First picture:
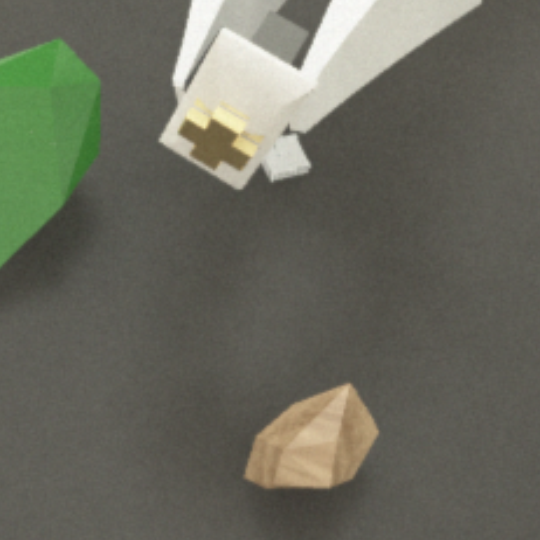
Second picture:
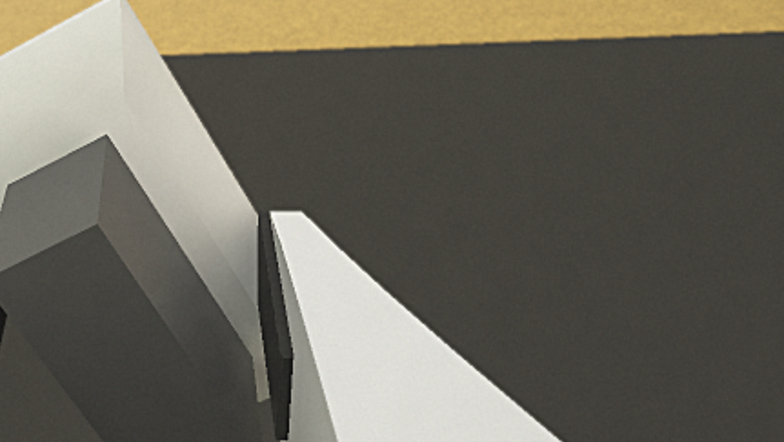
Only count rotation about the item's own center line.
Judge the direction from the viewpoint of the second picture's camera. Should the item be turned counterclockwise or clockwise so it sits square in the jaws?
Clockwise

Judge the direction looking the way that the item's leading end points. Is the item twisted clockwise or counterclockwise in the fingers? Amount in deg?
Counterclockwise, 29.5°

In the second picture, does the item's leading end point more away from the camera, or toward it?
Away

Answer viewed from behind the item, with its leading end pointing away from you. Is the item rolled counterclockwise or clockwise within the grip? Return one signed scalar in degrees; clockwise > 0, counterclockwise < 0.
-29.5

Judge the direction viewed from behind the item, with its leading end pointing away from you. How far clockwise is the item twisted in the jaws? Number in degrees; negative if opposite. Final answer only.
-29.5
